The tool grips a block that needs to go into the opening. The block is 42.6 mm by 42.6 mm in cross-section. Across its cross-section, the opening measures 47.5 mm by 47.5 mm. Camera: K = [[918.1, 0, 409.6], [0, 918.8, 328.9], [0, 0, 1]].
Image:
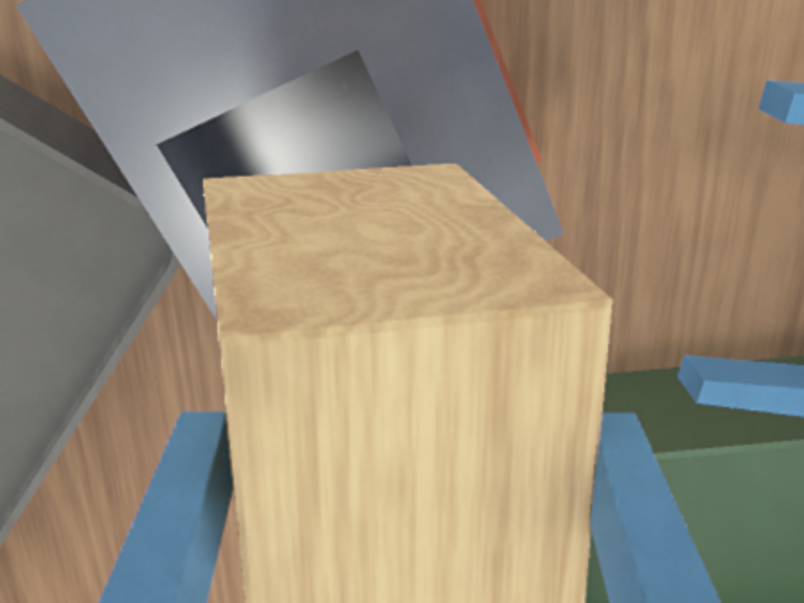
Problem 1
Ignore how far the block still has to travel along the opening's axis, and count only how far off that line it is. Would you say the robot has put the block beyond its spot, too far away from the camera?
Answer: No
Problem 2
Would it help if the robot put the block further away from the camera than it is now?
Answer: Yes
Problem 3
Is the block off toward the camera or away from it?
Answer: toward
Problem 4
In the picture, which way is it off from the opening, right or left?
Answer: right
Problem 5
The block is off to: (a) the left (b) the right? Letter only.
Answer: b
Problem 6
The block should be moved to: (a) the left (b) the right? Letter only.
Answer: a
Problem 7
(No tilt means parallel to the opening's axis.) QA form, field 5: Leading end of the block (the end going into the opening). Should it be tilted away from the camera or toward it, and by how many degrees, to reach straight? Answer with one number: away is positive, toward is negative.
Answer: -7°
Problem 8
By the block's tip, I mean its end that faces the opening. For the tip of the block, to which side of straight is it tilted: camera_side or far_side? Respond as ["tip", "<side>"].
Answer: ["tip", "far_side"]
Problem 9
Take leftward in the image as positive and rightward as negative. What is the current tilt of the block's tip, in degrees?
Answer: 9°
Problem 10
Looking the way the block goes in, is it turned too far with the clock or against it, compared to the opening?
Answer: With it
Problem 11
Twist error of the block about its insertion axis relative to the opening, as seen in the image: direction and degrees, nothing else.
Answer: clockwise 24°
